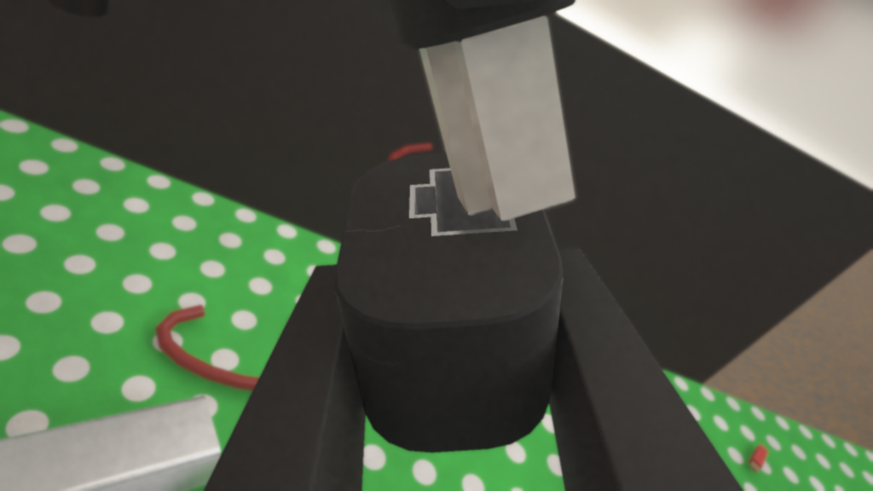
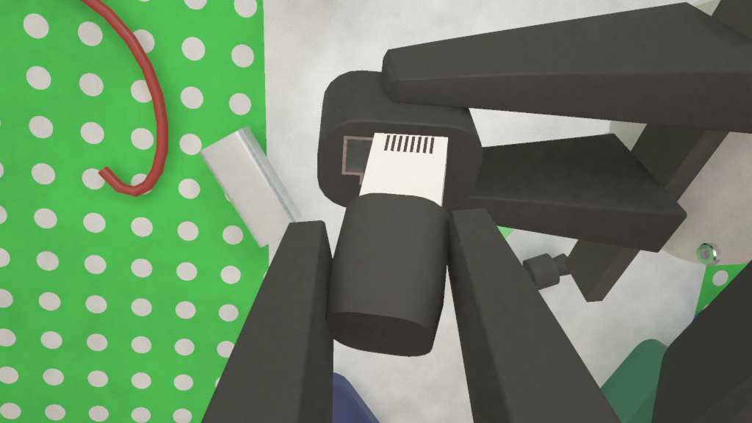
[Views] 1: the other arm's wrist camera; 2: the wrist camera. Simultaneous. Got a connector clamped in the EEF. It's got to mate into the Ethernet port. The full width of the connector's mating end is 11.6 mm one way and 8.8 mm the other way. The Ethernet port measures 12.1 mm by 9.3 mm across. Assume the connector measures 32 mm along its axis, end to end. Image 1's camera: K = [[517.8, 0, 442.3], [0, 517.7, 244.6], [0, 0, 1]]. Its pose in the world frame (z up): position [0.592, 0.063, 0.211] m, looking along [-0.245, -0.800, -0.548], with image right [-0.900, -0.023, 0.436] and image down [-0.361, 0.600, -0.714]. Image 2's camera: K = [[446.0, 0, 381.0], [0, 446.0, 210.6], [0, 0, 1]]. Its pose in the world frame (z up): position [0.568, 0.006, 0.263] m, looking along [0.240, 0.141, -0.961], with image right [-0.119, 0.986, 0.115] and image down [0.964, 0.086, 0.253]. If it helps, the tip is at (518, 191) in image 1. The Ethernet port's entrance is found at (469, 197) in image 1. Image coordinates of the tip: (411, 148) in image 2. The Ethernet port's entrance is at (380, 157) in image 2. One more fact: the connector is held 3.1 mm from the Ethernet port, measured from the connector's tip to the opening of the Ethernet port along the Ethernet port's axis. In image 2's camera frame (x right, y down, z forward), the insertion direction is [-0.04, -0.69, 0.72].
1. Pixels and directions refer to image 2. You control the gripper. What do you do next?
Tilt the connector's tail end 13 deg right and 9 deg towards the camera, pivoting on its tip. Turn it 9 deg clockwise, as seen from its tail end. Move the connector 5.3 mm left and 3.4 mm away from the camera. Then push it straight in.
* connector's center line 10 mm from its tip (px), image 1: (497, 85)
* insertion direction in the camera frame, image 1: [0.06, 0.80, 0.60]
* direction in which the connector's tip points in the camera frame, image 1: [0.25, 0.87, 0.43]
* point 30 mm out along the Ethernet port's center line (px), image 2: (390, 301)
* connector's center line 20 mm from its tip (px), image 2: (393, 252)
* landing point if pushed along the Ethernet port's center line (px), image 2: (409, 138)
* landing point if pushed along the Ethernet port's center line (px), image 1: (517, 218)
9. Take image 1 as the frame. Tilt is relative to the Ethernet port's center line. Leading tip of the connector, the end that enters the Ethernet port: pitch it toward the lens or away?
Away
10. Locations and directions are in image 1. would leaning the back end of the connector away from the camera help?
no
